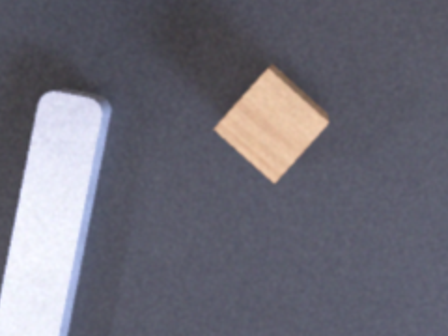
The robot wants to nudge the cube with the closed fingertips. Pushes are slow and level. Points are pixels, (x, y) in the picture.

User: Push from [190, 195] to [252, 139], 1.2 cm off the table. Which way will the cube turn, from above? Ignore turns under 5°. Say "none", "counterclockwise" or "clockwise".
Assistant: none
